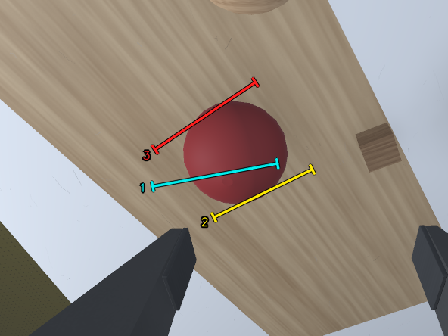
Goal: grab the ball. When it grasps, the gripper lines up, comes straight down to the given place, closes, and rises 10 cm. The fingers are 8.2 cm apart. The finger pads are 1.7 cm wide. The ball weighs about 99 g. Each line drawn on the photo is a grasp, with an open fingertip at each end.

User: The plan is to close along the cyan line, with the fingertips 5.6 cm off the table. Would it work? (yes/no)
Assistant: no
